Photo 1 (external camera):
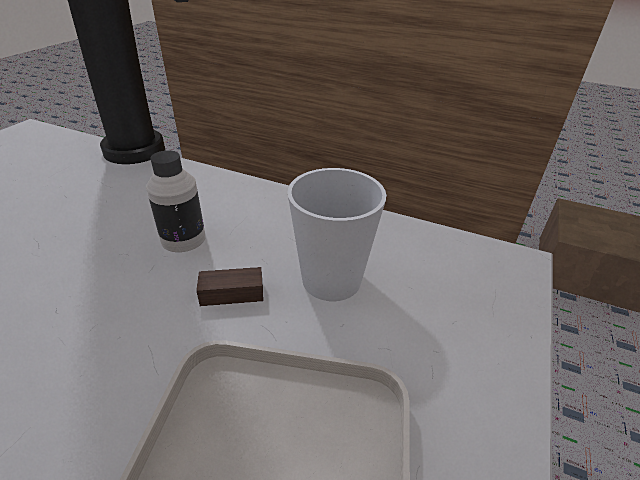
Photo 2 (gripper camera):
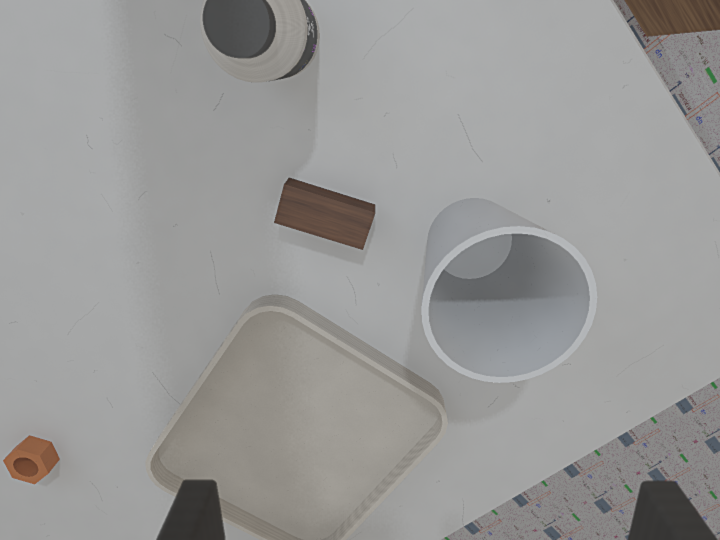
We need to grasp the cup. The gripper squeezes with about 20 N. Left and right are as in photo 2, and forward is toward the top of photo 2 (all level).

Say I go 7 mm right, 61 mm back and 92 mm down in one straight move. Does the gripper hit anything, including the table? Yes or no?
No
